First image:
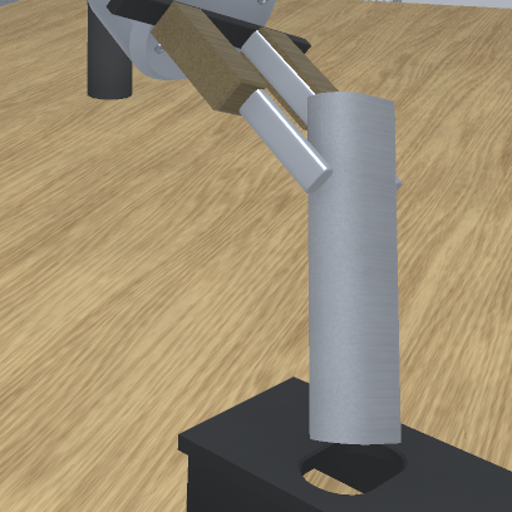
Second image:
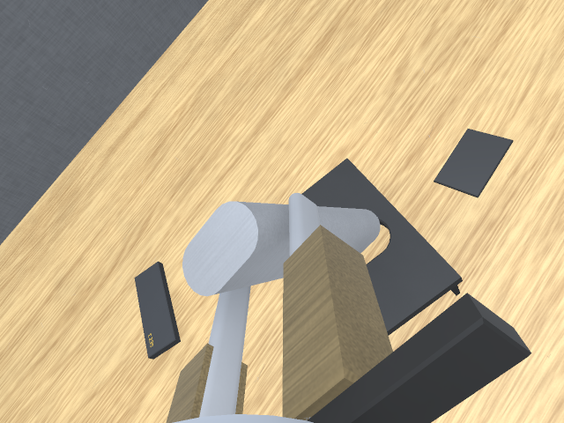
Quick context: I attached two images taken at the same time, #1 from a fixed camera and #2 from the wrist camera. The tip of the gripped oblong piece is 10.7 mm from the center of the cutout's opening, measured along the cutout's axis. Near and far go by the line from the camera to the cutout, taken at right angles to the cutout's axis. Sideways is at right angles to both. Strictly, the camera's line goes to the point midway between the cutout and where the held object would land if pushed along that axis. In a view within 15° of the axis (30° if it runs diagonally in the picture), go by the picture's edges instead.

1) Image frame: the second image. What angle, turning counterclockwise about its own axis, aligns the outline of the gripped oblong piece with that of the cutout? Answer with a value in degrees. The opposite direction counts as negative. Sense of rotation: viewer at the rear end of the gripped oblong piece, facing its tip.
0
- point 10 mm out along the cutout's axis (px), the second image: (353,239)
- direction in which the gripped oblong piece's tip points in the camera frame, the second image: [0.52, 0.02, 0.86]
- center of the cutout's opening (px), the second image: (358,245)
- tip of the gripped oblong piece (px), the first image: (355,440)
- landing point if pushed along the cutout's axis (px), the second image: (358,243)
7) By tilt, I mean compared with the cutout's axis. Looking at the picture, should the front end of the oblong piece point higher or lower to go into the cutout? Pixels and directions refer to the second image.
lower
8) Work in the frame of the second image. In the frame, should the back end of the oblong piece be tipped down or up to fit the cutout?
up
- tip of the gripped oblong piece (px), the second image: (353,236)
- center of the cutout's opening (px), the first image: (352,464)
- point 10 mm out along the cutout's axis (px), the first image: (354,439)
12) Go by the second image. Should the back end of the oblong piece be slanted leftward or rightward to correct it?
It should be slanted rightward.
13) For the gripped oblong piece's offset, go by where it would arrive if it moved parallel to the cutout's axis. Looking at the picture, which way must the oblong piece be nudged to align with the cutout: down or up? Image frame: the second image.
Down
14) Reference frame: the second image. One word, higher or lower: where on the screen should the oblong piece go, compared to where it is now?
lower
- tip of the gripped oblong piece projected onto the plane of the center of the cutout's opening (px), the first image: (353,466)
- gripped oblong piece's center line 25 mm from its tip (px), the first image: (354,369)
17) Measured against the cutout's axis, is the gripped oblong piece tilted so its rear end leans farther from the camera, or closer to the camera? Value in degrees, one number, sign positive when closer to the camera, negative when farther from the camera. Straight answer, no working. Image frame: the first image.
-25
